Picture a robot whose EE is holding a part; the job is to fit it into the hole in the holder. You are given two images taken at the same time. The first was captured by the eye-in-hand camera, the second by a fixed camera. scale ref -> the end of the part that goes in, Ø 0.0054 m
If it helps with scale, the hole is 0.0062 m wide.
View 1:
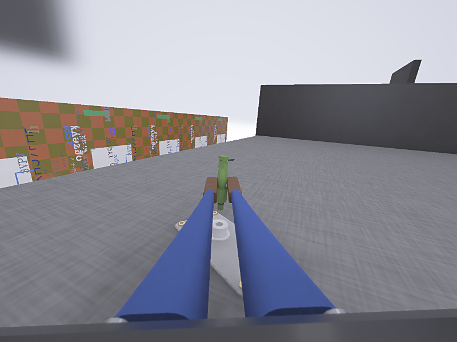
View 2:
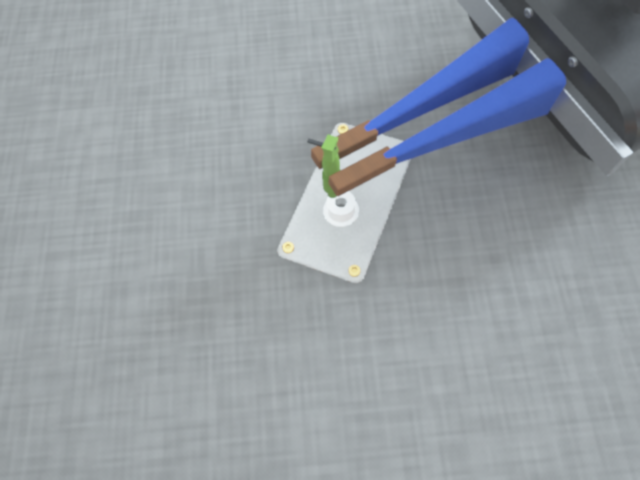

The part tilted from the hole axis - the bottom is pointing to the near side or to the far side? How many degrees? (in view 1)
0 deg

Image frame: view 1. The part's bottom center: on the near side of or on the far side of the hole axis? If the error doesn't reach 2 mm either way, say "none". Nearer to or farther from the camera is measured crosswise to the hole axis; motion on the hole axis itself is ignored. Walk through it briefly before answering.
View 1: bottom at [220, 209], hole at [219, 223]
View 2: bottom at [332, 194], hole at [340, 202]
Let g be the gap along the axis, d the offset away from view 1's camera, and s the offset to the right in view 1
s ≈ 0.3 mm
In view 1 it looks 12.2 mm out along the axis: 0.85 g + 0.52 d = 12.2
In view 2 it looks -4.1 mm across the axis (right is positive): -0.88 d - 0.47 s = -4.1
Solving: g = 11.6 mm, d = 4.5 mm
So: far side
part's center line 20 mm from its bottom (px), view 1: [221, 186]
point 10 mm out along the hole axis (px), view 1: [219, 213]
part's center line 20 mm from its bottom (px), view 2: [331, 173]
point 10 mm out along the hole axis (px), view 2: [340, 192]
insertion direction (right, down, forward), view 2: [0.04, 0.45, 0.89]
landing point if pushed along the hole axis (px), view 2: [333, 205]
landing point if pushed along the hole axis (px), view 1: [219, 221]
